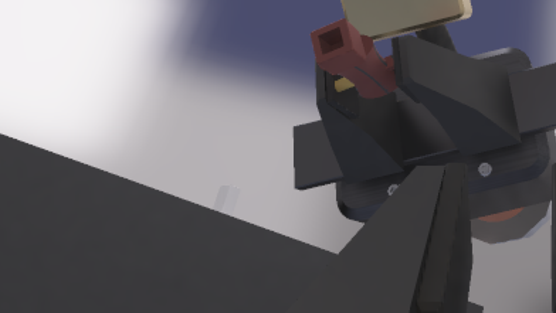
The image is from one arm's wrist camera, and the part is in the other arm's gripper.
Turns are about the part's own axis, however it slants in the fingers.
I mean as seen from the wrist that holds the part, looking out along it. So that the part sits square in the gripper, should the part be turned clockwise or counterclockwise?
Counterclockwise
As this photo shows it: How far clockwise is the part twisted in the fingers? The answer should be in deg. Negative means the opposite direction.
-10
